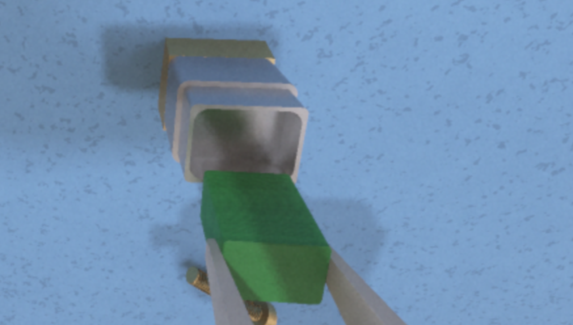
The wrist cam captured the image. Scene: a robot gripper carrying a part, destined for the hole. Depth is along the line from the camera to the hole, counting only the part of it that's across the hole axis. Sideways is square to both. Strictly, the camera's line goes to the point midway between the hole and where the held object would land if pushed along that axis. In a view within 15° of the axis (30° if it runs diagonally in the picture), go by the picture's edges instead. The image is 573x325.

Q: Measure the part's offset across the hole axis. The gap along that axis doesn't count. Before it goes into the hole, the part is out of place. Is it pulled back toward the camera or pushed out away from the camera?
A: Pushed out

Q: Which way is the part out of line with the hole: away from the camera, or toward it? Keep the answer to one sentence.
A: It is out of line away from the camera.

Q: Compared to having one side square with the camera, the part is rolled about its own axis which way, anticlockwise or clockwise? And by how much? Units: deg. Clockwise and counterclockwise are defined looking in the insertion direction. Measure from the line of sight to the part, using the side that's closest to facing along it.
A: clockwise, 22.9°

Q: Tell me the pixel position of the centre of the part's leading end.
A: [243, 196]

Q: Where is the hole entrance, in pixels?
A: [244, 146]

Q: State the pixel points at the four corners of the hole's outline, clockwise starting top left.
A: [195, 108], [304, 111], [291, 182], [188, 178]

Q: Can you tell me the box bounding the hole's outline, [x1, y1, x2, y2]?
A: [188, 108, 304, 182]

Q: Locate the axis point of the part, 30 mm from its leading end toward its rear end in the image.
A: [271, 268]

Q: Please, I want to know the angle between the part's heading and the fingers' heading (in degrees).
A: 4.2°

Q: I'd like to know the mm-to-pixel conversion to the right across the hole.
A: 3.1

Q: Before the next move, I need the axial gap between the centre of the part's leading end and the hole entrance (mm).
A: 4.5 mm

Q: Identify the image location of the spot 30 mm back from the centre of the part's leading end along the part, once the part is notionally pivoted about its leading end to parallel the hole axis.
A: [276, 269]

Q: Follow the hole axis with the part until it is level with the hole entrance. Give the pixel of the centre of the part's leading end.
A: [240, 188]
